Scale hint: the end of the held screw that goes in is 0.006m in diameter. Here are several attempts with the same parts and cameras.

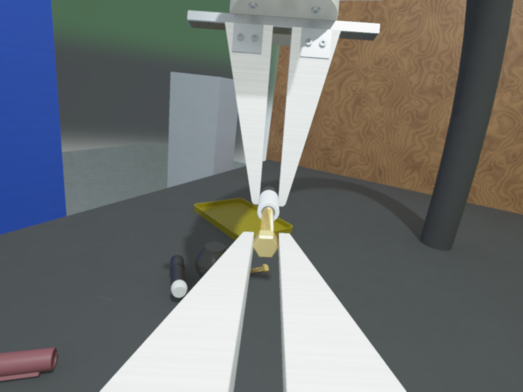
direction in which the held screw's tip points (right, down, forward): [0.05, -0.31, 0.95]

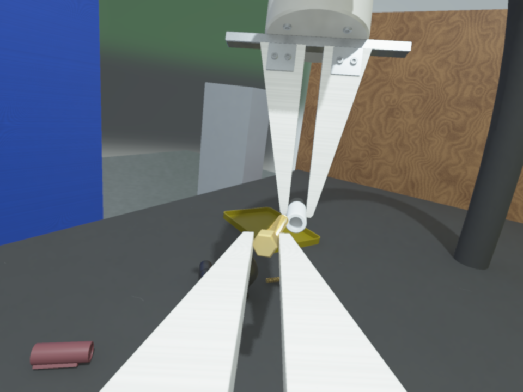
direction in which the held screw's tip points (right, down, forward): [0.26, -0.20, 0.94]

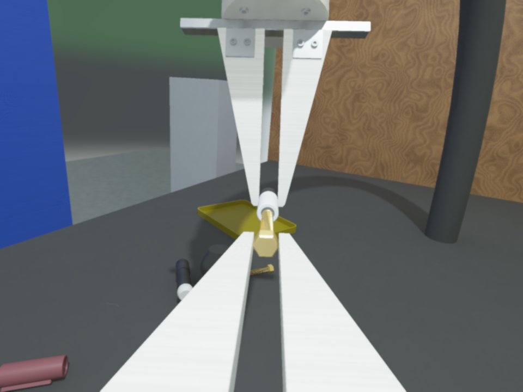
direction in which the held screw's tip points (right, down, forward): [0.04, -0.27, 0.96]

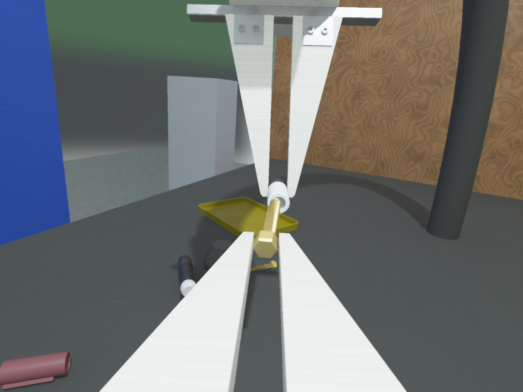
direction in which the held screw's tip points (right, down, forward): [0.15, -0.46, 0.87]

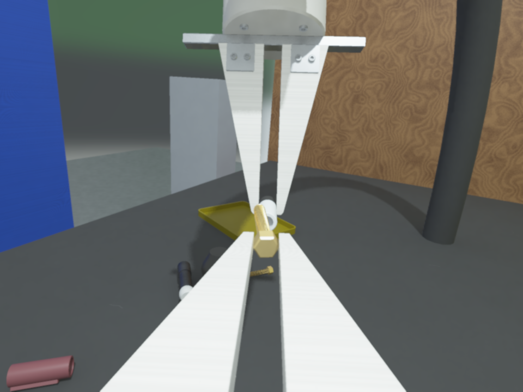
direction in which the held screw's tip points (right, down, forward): [-0.08, -0.37, 0.93]

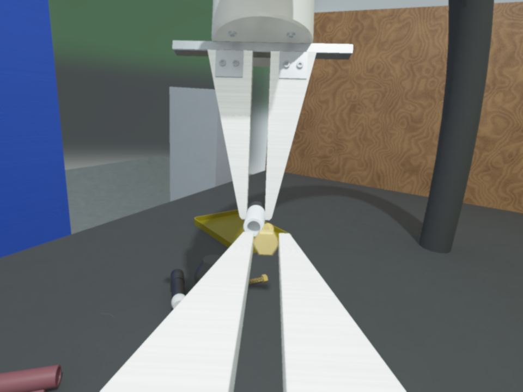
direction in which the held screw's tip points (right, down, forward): [0.04, -0.06, 1.00]

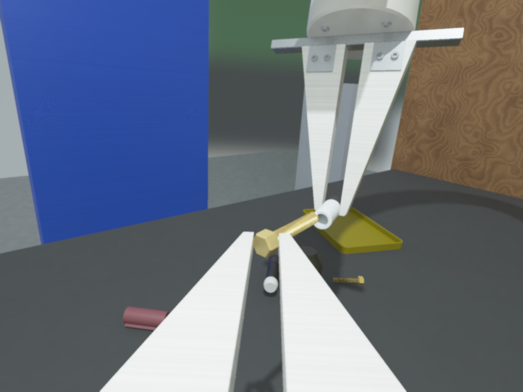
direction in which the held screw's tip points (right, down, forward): [0.67, -0.26, 0.70]
